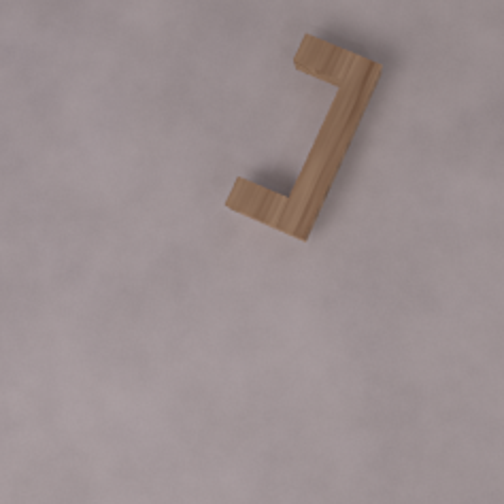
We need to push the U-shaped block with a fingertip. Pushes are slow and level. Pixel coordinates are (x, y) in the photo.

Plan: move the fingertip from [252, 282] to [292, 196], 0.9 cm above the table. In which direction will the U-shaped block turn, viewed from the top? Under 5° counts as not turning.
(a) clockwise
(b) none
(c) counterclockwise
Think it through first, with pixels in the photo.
In the photo, it goes mostly up.
The center of mass is at [316, 141].
The push's line passes through the center of mass.
Pushing up, through the center of mass, slides it with almost no turn.
Answer: b
